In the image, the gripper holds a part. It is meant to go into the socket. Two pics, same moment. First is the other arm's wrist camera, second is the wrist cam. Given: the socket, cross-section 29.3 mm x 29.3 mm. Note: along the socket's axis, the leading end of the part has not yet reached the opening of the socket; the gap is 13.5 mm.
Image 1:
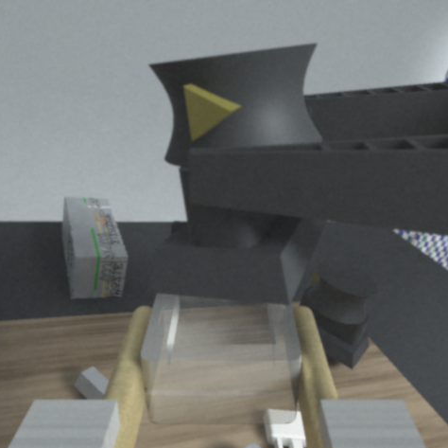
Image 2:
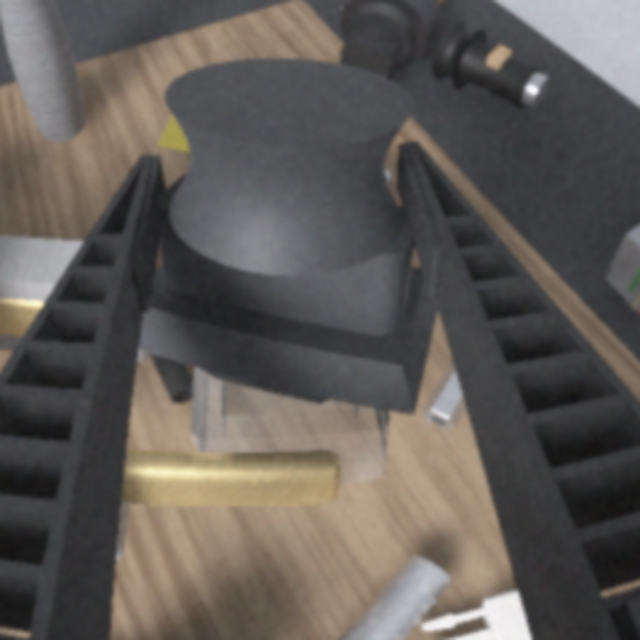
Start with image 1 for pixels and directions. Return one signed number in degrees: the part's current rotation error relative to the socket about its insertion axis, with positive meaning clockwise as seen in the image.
20

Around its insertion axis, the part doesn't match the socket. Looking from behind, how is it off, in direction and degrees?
Clockwise by 20°

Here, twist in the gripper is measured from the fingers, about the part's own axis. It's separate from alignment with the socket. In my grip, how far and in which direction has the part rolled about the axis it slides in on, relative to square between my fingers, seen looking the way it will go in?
20° clockwise

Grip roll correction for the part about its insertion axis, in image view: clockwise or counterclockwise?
counterclockwise

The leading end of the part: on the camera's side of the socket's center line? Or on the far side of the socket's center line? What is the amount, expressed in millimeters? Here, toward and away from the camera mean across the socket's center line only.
0 mm

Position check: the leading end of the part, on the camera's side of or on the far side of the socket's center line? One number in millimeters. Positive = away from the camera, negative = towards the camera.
0

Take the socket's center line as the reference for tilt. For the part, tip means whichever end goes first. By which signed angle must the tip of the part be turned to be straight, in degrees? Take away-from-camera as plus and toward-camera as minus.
+4°

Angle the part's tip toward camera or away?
away

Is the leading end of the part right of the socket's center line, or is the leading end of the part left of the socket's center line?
Right

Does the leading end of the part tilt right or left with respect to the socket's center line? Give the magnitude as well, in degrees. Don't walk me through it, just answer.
Right, 7°

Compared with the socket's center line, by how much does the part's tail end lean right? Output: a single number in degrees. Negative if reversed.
-7
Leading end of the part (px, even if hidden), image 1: (256, 273)
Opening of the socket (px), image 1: (222, 311)
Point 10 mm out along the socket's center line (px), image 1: (222, 282)
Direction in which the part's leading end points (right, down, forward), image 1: [0.12, 0.93, 0.35]
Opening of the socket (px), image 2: (286, 363)
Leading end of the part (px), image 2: (283, 358)
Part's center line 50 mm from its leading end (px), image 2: (287, 143)
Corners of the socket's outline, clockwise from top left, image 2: (223, 320), (343, 314), (358, 407), (221, 415)
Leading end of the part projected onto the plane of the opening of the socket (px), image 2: (286, 396)
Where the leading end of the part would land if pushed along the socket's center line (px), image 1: (255, 312)
